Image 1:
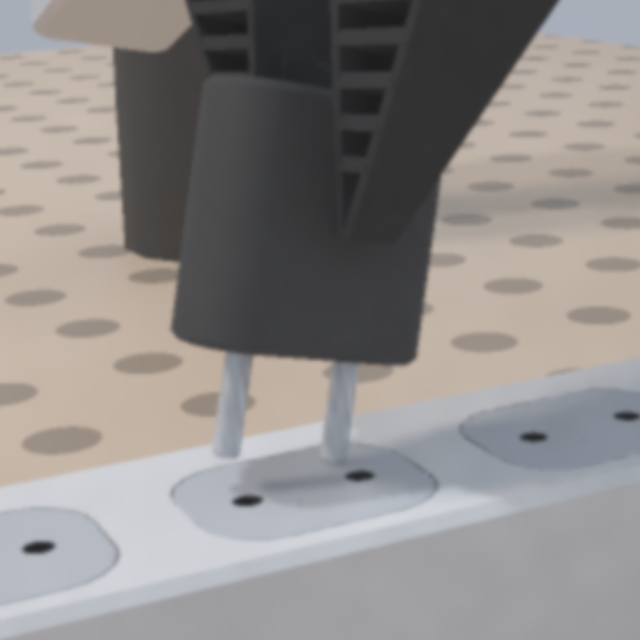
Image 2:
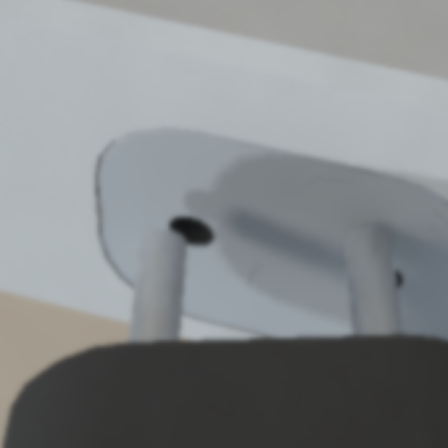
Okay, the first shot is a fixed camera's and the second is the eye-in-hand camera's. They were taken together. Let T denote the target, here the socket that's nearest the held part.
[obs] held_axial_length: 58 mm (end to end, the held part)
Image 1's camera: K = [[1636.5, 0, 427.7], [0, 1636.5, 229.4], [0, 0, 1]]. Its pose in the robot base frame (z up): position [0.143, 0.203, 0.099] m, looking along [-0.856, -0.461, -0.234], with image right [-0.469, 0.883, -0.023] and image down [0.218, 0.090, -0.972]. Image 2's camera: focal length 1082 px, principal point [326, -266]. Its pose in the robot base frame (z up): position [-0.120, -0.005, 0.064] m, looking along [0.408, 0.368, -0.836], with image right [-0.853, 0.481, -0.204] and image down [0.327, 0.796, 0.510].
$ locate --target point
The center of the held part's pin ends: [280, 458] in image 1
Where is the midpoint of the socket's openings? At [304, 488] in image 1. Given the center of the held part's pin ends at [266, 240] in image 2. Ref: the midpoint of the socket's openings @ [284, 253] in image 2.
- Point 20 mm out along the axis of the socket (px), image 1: [299, 365]
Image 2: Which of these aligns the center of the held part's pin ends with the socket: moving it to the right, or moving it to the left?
Right
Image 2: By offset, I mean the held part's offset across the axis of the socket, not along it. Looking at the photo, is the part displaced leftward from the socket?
Yes
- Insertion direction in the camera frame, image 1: [0.02, 0.97, 0.23]
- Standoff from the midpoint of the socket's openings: 3.0 mm
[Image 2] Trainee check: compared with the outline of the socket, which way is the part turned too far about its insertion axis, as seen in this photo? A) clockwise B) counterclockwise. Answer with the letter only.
B
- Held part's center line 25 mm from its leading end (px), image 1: [301, 301]
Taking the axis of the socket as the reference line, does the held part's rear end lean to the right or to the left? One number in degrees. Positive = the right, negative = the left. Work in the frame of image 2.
13.3
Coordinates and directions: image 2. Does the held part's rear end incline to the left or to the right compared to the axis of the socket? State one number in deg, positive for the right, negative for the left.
13.3
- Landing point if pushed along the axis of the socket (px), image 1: [280, 476]
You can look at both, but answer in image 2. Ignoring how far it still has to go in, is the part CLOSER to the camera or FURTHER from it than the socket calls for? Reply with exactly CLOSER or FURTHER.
CLOSER
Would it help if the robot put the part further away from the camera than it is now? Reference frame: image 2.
Yes
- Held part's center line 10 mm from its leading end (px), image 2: [266, 340]
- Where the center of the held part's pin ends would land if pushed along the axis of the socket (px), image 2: [274, 211]
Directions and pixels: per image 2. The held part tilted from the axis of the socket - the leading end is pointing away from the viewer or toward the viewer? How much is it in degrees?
8.7 degrees away
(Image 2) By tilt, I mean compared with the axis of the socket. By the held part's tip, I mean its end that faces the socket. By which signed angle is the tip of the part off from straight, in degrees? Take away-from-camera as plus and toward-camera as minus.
+8.7°
